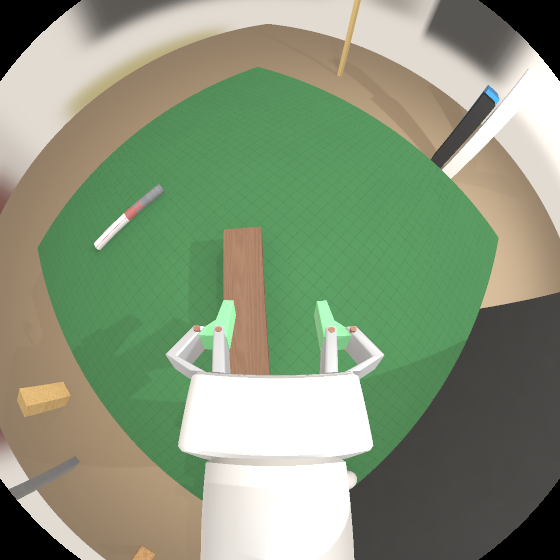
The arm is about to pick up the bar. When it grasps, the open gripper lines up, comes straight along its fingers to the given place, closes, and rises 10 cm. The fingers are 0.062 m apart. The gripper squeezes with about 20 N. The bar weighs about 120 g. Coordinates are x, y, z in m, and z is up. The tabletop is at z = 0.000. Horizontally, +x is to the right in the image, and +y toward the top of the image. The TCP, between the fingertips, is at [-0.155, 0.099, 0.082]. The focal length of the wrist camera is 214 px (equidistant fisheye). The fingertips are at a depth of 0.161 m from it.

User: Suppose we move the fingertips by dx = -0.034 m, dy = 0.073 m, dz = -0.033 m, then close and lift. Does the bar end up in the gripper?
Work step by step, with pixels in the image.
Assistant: Open fingertips: [212, 237] and [272, 236]
Their height above the table: 0.049 m
Way in: clear.
Between the pads: nothing. They close 0.017 m to the side of it.
Answer: No.
